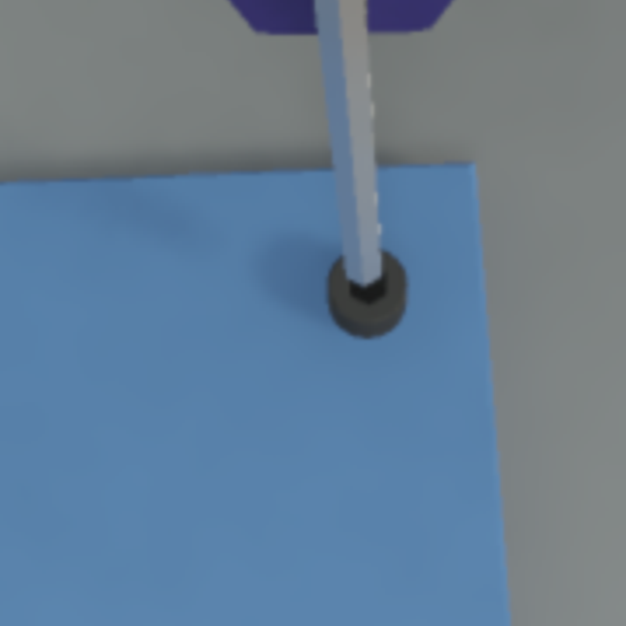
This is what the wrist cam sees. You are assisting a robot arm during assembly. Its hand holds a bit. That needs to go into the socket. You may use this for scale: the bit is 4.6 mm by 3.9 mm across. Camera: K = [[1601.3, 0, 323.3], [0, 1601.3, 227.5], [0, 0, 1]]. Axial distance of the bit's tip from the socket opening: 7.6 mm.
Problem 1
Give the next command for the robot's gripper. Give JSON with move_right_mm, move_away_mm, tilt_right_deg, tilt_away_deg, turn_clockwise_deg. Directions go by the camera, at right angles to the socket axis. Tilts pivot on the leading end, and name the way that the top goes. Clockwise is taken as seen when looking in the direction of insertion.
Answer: {"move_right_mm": 0.5, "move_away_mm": 0.7, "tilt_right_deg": 2, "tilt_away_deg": -2, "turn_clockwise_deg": -2}
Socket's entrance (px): (367, 283)
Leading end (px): (363, 268)
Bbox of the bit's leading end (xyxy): [346, 250, 381, 285]
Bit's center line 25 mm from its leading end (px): (355, 176)
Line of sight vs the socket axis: 19°
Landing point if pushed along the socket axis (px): (363, 289)
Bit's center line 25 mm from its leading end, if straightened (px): (364, 184)
